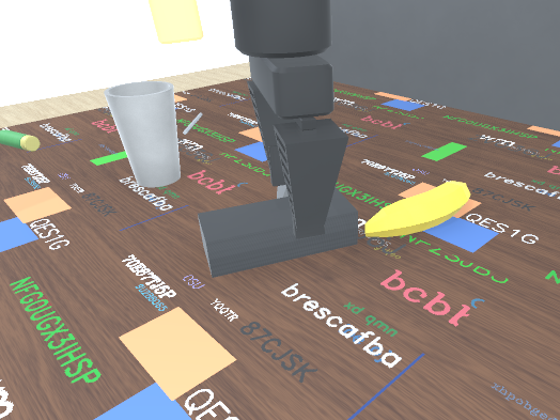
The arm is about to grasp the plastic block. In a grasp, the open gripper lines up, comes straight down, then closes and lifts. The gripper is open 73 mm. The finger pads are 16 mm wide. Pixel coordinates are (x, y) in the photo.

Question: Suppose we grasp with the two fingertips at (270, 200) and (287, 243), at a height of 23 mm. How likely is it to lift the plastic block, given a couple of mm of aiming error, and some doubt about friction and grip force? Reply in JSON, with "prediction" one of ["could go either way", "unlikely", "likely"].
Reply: {"prediction": "likely"}
